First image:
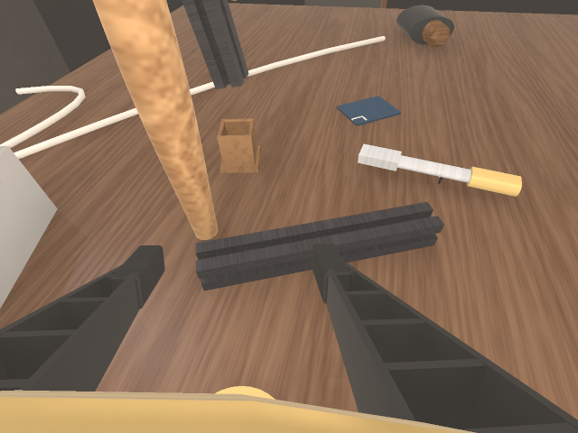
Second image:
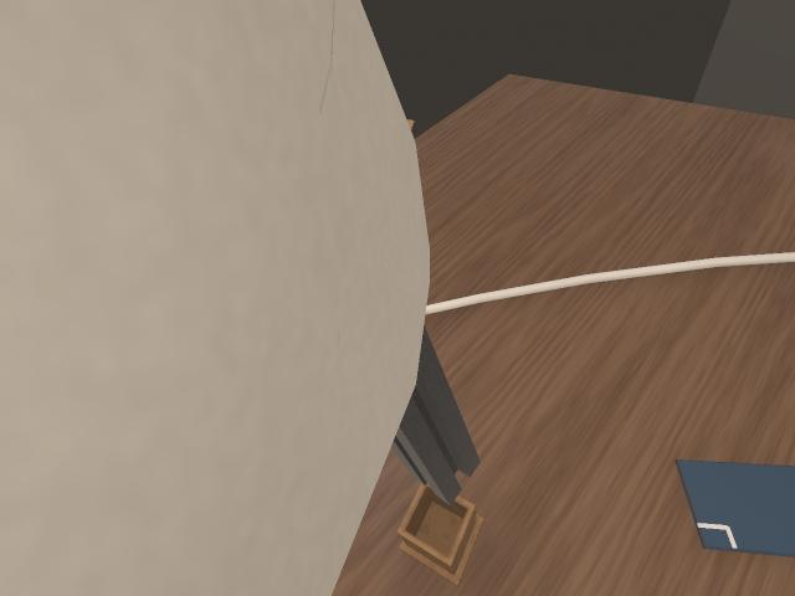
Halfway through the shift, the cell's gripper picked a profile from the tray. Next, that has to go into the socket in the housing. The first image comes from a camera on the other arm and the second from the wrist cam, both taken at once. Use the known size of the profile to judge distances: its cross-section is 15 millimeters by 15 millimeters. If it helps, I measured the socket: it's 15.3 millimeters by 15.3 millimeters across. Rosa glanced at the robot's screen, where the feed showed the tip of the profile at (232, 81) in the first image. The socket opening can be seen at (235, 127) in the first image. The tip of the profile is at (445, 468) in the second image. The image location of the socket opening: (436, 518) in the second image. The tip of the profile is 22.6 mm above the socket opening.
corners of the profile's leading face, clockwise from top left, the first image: (224, 76), (248, 73), (241, 86), (215, 89)
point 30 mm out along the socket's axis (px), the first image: (227, 75)
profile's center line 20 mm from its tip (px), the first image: (219, 42)
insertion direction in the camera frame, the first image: [0.03, 0.69, 0.73]
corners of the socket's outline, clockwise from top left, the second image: (426, 485), (467, 508), (447, 556), (404, 529)
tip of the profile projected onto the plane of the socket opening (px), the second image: (450, 490)
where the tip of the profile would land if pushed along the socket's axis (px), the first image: (238, 118)
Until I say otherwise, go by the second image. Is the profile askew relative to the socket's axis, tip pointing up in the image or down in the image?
down
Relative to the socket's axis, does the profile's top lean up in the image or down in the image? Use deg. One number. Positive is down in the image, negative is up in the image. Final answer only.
-5
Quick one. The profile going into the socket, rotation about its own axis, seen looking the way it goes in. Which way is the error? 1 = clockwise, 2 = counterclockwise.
1
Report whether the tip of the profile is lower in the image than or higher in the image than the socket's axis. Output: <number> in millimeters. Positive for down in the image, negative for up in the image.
-8.2
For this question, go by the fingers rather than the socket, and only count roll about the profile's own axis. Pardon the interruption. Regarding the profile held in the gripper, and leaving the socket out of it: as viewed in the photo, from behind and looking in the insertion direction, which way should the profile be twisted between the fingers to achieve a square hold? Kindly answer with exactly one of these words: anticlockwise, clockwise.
anticlockwise
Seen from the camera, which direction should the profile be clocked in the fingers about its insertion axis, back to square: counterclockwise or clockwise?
counterclockwise
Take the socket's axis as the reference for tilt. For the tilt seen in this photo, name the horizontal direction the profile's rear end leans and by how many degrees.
Left, 9°
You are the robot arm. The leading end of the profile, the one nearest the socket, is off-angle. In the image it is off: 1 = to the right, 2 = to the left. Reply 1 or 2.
1
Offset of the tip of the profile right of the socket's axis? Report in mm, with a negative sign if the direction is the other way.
5.2
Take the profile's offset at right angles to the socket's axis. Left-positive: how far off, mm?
-5.2 mm
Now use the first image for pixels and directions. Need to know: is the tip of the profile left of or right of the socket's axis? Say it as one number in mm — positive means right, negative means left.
2.3
